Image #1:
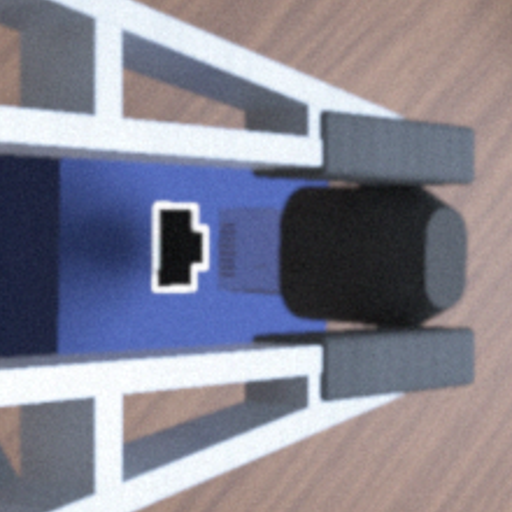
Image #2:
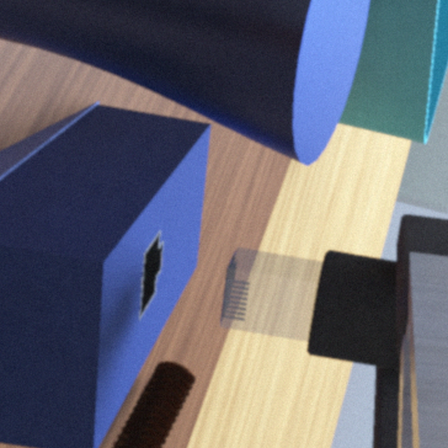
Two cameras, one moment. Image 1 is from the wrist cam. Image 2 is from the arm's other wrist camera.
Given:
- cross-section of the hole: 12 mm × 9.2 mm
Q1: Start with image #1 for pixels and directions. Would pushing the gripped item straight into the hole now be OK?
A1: Yes. It's lined up and straight, so guide it straight in.
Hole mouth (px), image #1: (175, 247)
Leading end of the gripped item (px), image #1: (234, 249)
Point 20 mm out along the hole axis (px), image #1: (267, 250)
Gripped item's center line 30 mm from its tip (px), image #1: (389, 255)
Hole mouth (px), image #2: (149, 274)
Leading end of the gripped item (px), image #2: (228, 286)
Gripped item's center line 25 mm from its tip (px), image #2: (374, 311)
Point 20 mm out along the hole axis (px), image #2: (268, 293)
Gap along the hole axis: 13.1 mm
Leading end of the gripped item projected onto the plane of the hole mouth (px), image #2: (150, 274)
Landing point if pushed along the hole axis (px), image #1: (175, 247)
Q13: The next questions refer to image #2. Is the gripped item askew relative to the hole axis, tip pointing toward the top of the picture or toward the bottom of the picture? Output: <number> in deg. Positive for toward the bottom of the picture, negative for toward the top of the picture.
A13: -1
